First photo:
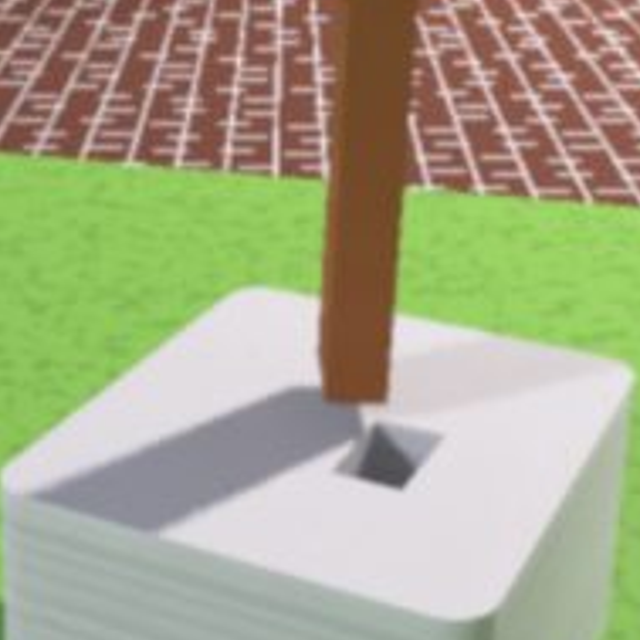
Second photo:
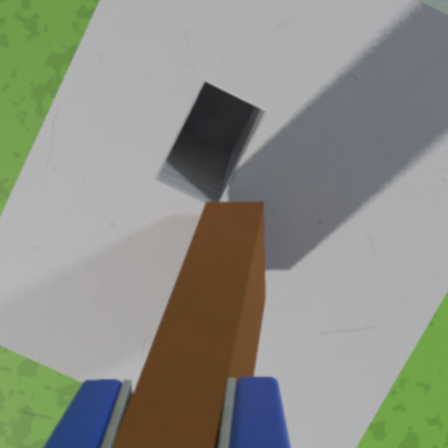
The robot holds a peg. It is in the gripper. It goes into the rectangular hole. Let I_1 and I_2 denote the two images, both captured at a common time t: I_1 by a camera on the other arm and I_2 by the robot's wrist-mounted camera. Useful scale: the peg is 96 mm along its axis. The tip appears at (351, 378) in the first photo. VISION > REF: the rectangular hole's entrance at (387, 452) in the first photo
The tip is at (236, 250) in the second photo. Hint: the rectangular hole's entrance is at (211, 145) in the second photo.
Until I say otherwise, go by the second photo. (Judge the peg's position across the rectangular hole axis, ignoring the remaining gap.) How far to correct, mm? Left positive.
8.9 mm
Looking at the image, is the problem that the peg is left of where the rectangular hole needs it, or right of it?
It's right of it.
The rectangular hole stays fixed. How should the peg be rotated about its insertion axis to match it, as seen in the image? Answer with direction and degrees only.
clockwise 27.5 degrees
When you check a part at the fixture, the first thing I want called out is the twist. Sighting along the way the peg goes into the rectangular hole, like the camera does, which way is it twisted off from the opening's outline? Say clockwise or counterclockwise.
counterclockwise
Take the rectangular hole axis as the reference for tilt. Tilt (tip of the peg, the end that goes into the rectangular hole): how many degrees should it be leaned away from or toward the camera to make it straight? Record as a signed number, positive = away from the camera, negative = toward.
-1.7°
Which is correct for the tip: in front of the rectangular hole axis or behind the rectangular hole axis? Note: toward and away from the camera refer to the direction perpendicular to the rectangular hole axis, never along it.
Behind
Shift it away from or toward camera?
Toward
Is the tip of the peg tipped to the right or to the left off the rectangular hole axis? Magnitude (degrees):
1.3° right
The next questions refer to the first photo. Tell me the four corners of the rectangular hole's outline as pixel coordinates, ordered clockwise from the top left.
(375, 419), (444, 435), (401, 489), (328, 470)
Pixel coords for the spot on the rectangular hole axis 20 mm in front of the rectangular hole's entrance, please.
(394, 337)
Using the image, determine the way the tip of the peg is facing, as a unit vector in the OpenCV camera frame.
[-0.02, 0.93, 0.36]
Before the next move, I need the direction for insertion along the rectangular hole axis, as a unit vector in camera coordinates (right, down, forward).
[0.00, 0.94, 0.33]
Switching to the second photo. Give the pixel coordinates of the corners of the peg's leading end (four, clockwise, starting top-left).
(205, 201), (263, 201), (265, 298), (209, 298)
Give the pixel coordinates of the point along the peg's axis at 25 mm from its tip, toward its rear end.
(222, 304)
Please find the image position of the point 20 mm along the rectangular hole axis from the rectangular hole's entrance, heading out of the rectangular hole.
(199, 179)
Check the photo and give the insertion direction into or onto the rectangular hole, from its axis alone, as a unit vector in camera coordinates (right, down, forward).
[0.01, -0.26, 0.97]
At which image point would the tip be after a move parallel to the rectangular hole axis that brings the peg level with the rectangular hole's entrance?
(237, 242)
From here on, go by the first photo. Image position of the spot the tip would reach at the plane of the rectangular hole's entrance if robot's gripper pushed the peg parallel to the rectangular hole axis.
(350, 400)
